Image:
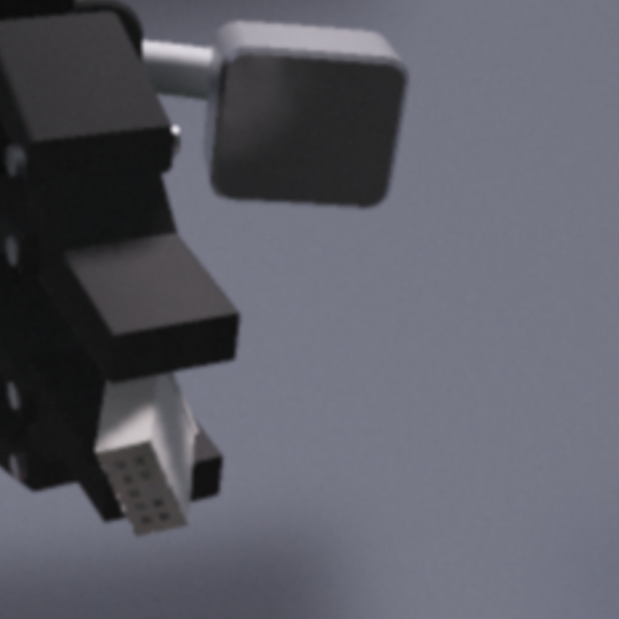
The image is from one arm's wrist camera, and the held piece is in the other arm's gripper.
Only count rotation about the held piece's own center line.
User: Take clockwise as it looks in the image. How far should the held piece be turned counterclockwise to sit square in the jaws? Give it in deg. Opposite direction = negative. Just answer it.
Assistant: -22
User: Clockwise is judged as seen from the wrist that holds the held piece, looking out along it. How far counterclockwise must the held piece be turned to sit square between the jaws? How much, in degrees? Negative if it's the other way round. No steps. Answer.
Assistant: 22
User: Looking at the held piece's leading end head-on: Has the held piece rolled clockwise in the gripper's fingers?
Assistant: no
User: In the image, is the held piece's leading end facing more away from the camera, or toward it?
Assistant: toward
